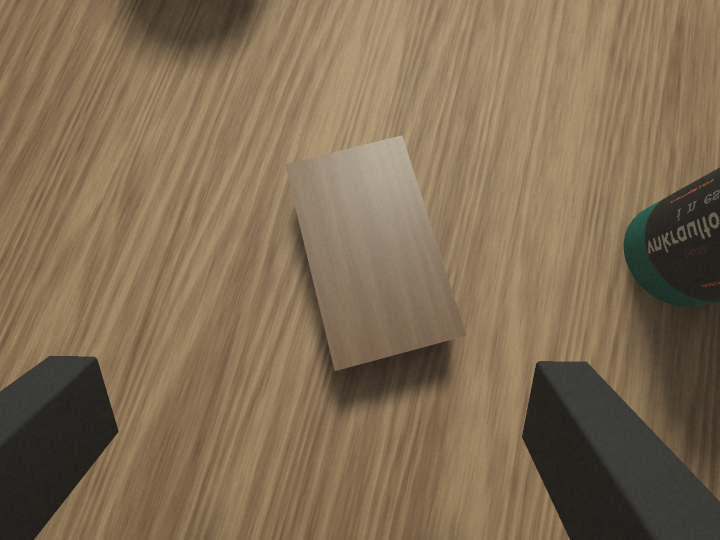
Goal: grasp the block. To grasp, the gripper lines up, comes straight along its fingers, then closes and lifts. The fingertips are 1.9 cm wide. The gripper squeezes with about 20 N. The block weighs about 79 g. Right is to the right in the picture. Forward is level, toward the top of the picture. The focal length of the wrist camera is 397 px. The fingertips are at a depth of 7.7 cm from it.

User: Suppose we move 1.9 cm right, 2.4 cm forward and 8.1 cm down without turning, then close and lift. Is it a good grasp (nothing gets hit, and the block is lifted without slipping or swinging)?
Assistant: Yes.

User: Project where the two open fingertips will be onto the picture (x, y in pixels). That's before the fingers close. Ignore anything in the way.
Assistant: [288, 319] and [490, 321]

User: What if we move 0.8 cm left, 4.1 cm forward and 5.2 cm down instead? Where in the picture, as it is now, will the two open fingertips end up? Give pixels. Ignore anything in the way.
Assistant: [197, 261] and [433, 263]

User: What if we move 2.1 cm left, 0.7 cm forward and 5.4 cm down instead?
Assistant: [150, 361] and [396, 364]

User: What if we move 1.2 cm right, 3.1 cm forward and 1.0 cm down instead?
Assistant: [201, 257] and [548, 259]

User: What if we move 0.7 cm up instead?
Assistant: [84, 399] and [544, 405]

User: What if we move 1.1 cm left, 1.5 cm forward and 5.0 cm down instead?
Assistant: [179, 334] and [430, 336]

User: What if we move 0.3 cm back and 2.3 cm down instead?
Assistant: [165, 402] and [492, 406]

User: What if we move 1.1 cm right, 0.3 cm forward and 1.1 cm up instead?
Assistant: [132, 386] and [618, 392]
